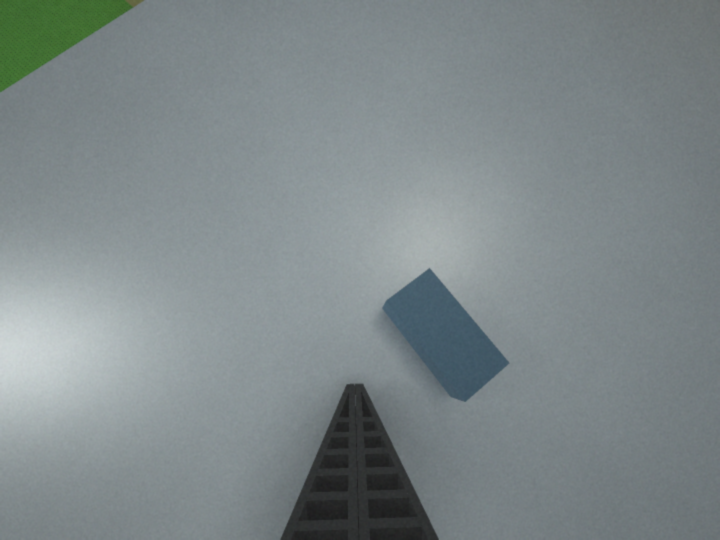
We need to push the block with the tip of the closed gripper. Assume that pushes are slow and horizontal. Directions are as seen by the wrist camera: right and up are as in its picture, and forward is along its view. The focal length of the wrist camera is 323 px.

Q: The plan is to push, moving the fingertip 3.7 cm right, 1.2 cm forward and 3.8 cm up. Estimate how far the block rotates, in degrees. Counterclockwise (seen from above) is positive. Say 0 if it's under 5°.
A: -31

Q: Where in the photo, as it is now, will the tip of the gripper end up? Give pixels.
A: (430, 315)
